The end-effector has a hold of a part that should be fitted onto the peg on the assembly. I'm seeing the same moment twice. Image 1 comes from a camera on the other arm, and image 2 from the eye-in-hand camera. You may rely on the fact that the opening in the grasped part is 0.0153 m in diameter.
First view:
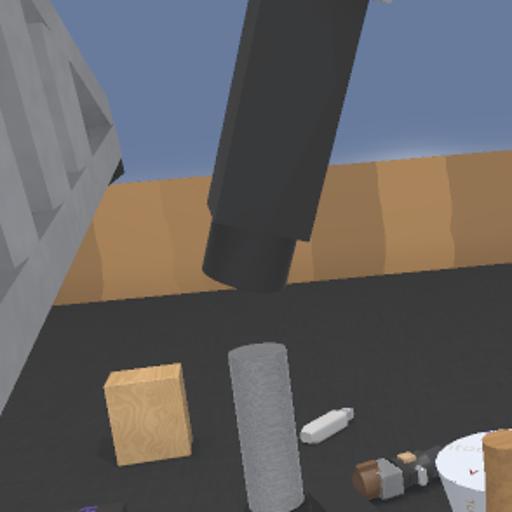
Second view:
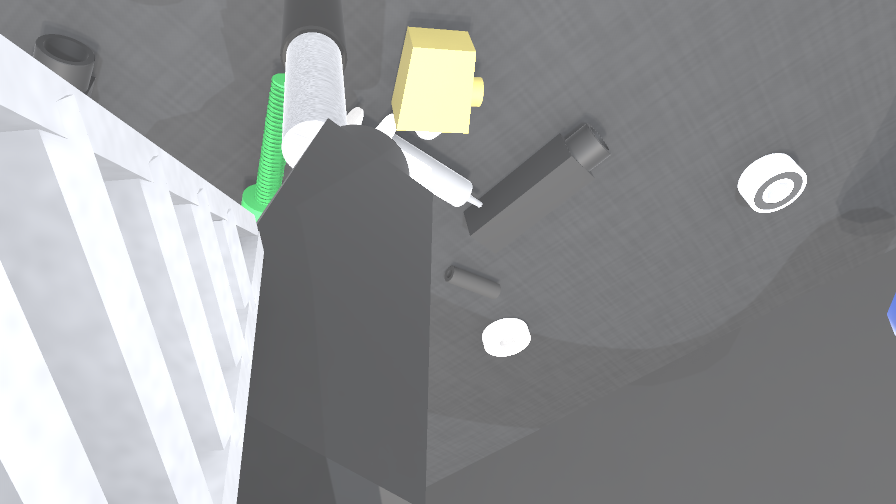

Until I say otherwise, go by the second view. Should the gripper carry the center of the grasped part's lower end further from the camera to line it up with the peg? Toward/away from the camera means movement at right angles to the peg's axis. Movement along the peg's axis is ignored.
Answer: yes
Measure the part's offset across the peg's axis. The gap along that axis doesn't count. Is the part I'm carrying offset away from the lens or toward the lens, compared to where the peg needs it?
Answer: It's offset toward the lens.
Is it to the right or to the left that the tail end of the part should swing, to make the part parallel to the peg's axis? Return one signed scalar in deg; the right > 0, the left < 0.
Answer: 9
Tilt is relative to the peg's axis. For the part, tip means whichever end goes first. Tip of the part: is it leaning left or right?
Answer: Right.
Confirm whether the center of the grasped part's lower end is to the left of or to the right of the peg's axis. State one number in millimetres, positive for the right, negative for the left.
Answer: 8.3
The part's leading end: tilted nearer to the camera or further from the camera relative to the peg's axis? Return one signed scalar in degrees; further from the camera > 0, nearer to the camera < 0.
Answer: 18
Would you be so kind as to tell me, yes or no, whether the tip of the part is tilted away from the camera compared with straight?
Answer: Yes
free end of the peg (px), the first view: (257, 350)
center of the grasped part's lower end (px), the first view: (243, 278)
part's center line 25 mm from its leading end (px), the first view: (266, 176)
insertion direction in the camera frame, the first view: [0.08, 0.97, 0.25]
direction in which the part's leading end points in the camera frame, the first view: [-0.27, 0.92, 0.30]
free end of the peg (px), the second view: (315, 149)
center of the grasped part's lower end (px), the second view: (357, 175)
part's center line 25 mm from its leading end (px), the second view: (339, 226)
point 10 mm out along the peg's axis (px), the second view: (316, 176)
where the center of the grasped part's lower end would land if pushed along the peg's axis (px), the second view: (352, 117)
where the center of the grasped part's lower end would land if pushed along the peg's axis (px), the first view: (254, 362)
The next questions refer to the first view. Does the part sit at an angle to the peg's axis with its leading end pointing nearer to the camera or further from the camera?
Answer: further
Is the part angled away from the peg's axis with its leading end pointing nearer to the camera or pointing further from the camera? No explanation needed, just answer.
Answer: further
